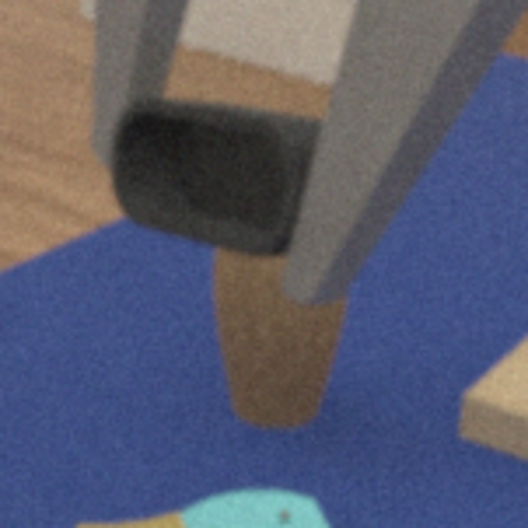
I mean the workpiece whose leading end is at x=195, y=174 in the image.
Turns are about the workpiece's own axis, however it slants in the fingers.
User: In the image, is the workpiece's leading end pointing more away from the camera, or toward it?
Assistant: Toward

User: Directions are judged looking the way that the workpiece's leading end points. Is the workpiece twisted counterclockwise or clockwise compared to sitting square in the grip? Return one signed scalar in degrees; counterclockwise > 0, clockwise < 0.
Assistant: -15

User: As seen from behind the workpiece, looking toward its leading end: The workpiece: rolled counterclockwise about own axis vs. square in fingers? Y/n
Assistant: No

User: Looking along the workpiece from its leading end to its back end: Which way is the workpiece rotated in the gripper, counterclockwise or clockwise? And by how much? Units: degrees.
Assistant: Counterclockwise, 15°
